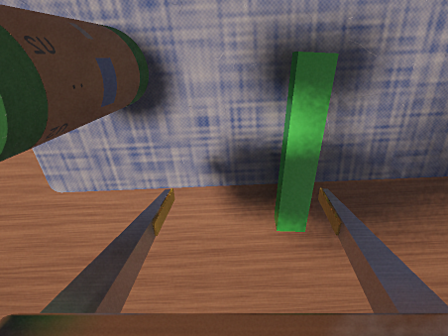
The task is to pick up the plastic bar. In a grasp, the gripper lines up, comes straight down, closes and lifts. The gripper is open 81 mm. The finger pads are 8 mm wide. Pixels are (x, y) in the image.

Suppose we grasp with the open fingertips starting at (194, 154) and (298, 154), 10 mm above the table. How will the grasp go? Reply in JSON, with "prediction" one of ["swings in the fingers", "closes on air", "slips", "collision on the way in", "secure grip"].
{"prediction": "collision on the way in"}
